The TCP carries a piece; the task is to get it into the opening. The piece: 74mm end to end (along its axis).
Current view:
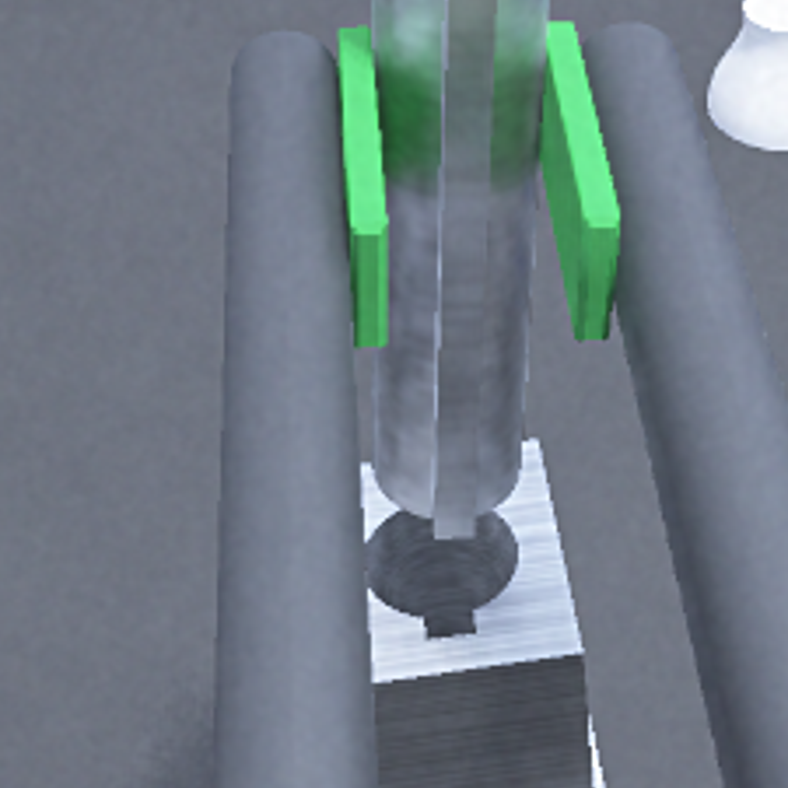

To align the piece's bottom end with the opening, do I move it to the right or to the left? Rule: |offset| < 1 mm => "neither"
Left

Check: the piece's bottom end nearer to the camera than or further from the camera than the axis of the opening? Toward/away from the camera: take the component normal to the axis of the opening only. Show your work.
Tip at (446, 465), opening at (440, 556)
Gap along the axis ≈ 6.7 mm
Pushed straight in, it lands at (454, 526)
Its miss has a component of 27.8 px further from the camera
Scale that way ≈ 9.74 px/mm
Offset = 27.8 / 9.74 = 2.9 mm
Answer: Further

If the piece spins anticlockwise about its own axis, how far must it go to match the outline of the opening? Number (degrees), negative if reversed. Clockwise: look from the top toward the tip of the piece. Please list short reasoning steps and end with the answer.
Across its tip, its midline runs from (372, 467) to (519, 462)
Matched to the opening, that would run from (372, 469) to (519, 460)
So it's rolled about 2° clockwise
Answer: 2

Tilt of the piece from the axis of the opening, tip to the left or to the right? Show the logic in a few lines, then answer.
Tip at (446, 465)
30 mm back along its center line: (455, 140)
If it were straight, that would be at (402, 144)
The difference has a component of 53.1 px to the right
At about 15.07 px/mm, that's 53.1 / 15.07 = 3.5 mm
Its top leans asin(3.5 / 30) = 7° that way, so its tip points to the left
Answer: Left
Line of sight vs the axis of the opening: 42°
